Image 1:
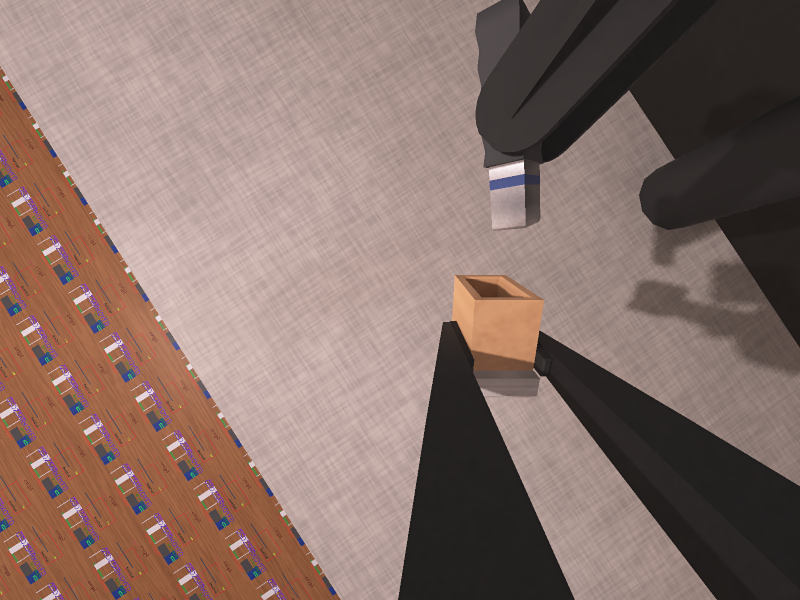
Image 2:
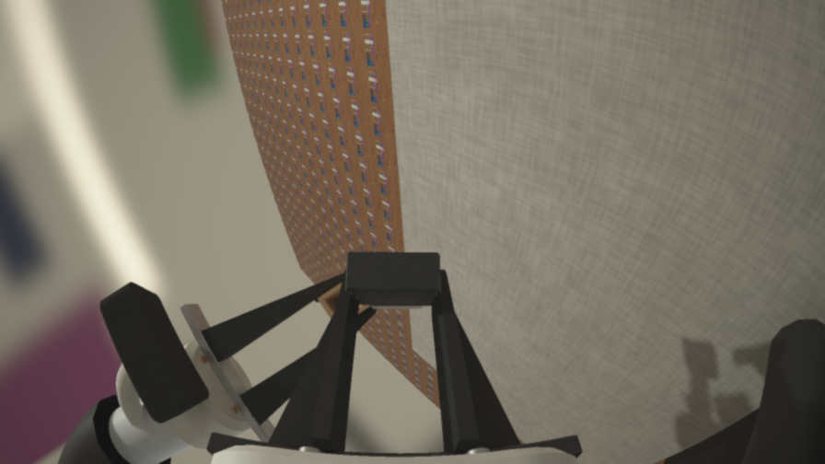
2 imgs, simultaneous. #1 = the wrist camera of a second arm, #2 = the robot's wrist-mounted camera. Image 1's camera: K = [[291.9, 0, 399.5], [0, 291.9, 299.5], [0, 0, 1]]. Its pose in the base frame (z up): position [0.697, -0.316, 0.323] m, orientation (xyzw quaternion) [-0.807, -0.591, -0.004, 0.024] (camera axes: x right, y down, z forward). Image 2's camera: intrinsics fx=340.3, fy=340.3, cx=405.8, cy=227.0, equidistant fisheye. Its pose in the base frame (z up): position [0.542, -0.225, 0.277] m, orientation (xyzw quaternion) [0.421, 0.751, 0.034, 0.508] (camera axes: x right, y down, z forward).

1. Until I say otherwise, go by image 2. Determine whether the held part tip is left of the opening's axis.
No
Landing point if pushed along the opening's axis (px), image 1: (512,272)
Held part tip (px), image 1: (517,226)
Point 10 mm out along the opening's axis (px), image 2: (348,297)
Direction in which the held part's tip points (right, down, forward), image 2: [0.00, 0.33, 0.94]
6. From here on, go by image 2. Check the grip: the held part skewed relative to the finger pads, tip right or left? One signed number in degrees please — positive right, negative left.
2
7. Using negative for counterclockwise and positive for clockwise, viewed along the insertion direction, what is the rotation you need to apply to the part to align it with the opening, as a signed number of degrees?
-35°
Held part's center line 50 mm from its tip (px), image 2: (393,276)
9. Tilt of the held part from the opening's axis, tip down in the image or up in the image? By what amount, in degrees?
Down, 8°
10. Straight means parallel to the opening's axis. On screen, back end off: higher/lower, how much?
Higher, 8°
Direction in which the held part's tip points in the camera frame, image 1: [0.14, 0.95, 0.27]
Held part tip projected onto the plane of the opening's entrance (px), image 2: (396,297)
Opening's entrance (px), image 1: (492,285)
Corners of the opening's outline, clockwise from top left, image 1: (465,276), (499,276), (526,296), (483,296)
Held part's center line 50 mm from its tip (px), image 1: (512,59)
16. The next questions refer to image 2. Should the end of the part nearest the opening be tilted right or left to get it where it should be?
left
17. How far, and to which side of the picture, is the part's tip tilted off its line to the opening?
3° to the right
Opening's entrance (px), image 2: (350,297)
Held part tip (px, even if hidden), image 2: (397,297)
